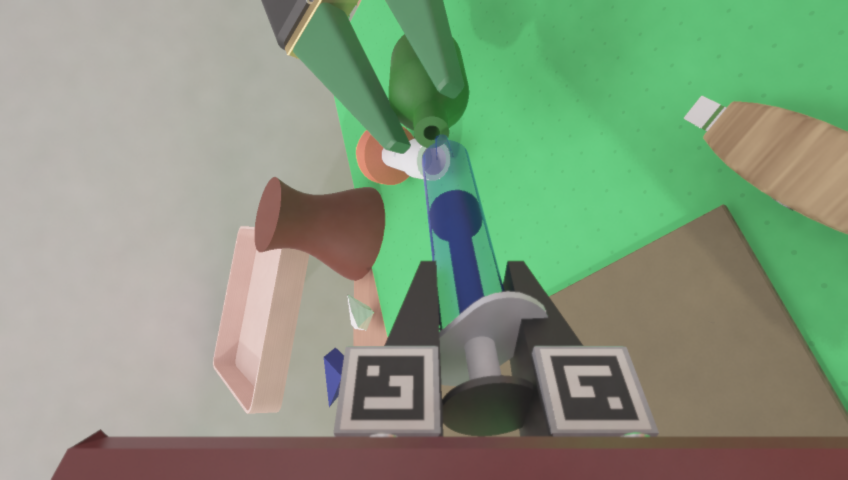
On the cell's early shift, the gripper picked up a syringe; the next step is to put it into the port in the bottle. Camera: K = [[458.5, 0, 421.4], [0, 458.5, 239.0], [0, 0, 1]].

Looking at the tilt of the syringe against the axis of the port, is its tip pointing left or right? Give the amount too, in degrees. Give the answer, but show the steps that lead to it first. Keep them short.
Tip at (441, 140)
50 mm back along its center line: (457, 226)
If it were straight, that would be at (451, 230)
The difference has a component of 6.8 px right
At about 3.55 px/mm, that's 6.8 / 3.55 = 1.9 mm
Its rear end leans asin(1.9 / 50) = 2° that way, so its tip points left
Answer: 2° left

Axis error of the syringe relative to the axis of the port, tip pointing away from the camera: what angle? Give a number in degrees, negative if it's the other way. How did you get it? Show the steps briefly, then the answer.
Tip at (441, 140)
50 mm back along its center line: (457, 226)
If it were straight, that would be at (451, 230)
The difference has a component of 3.3 px toward the camera
At about 2.67 px/mm, that's 3.3 / 2.67 = 1.2 mm
Its rear end leans asin(1.2 / 50) = 1° that way, so its tip points away from the camera
Answer: 1

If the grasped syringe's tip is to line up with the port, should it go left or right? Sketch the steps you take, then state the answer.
Tip at (441, 140), port at (431, 132)
Gap along the axis ≈ 4.1 mm
Pushed straight in, it lands at (441, 134)
Its miss has a component of 9.3 px right
Scale that way ≈ 2.7 px/mm
Offset = 9.3 / 2.7 = 3.4 mm
Answer: left
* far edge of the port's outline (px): (432, 140)
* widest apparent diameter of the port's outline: 17 px
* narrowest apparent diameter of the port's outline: 15 px
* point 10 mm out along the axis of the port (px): (432, 146)
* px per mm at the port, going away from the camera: 2.4
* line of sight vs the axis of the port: 29°
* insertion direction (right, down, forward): [-0.02, -0.67, 0.74]
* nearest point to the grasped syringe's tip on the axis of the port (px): (432, 138)
